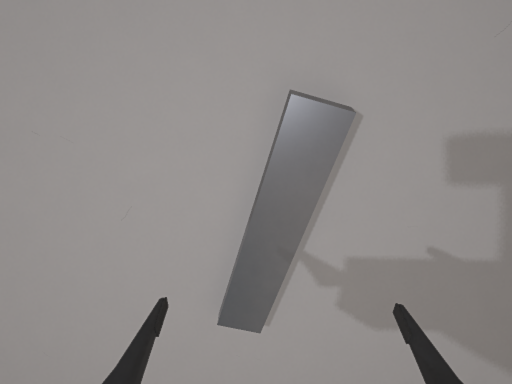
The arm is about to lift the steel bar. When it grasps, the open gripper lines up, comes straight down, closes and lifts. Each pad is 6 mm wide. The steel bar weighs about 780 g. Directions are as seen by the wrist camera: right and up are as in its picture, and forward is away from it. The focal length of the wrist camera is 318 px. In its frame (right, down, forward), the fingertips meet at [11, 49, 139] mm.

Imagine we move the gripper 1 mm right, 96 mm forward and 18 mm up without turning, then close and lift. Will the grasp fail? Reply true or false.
false
